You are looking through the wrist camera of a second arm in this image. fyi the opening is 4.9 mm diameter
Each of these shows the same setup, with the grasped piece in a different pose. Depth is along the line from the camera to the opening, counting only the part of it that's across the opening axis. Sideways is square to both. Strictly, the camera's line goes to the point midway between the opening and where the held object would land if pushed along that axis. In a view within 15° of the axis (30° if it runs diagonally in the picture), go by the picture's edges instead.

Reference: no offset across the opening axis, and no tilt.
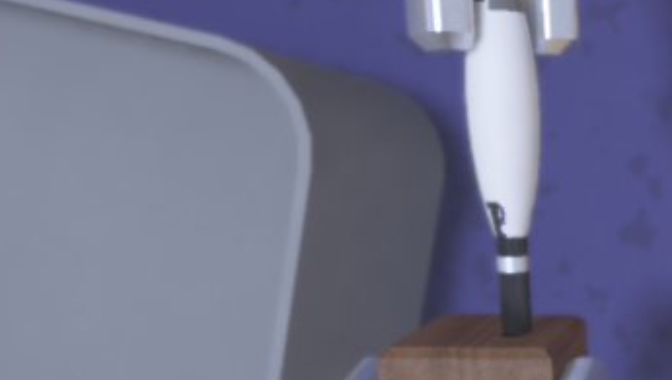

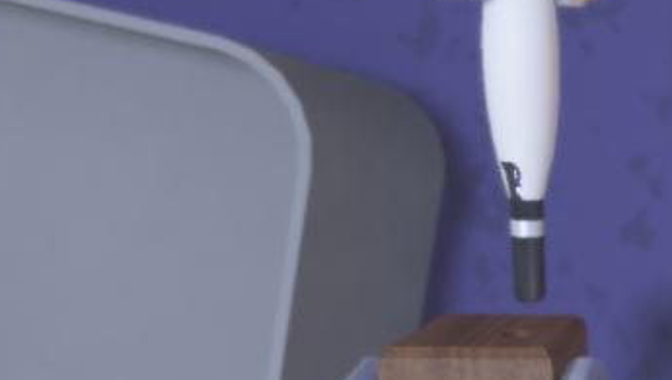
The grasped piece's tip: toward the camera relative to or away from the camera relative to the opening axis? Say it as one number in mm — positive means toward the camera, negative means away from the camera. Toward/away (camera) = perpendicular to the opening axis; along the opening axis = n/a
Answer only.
5.7
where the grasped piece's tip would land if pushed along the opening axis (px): (532, 341)

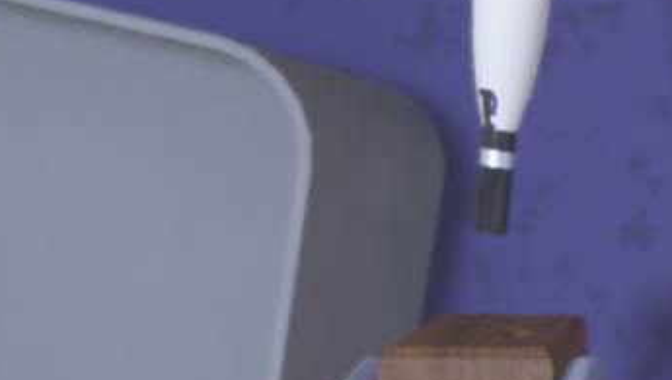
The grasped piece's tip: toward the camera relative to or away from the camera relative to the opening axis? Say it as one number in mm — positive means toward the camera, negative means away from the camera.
1.4
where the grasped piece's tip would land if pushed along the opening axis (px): (497, 336)

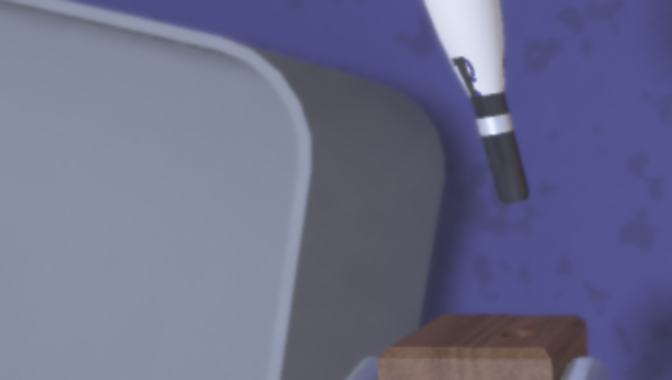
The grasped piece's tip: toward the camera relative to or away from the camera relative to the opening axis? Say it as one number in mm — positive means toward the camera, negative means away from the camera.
5.3
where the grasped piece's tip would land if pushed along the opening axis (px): (523, 341)

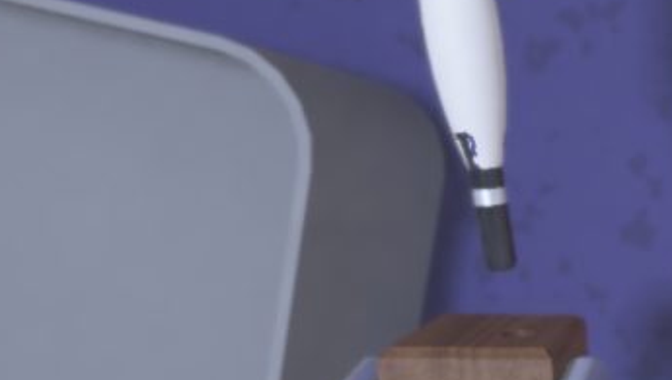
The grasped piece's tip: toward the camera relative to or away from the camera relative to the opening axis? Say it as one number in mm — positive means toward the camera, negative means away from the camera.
1.1
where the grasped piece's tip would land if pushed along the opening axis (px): (506, 336)

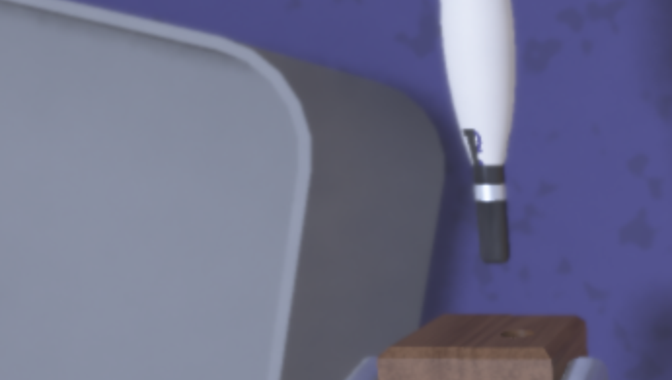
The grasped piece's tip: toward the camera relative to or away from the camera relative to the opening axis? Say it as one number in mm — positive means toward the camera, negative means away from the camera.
-4.9
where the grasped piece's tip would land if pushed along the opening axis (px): (500, 327)

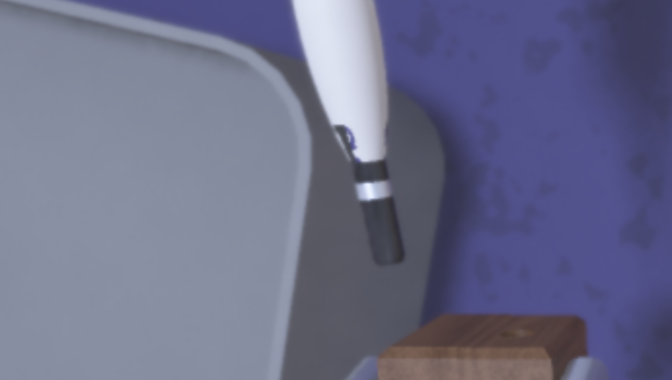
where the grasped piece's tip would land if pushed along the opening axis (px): (397, 336)

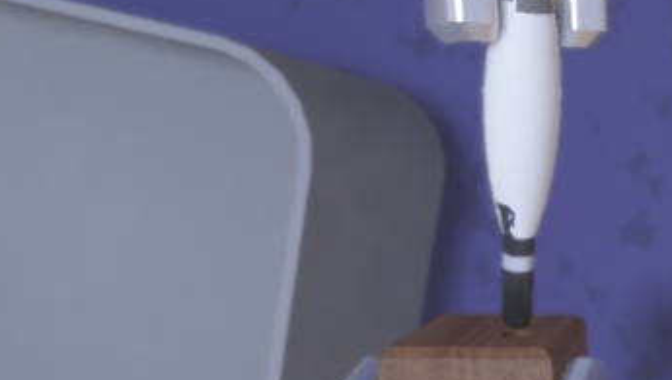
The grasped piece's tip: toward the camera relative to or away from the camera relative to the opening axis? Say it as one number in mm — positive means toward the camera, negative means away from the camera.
-0.1
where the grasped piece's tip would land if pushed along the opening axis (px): (517, 333)
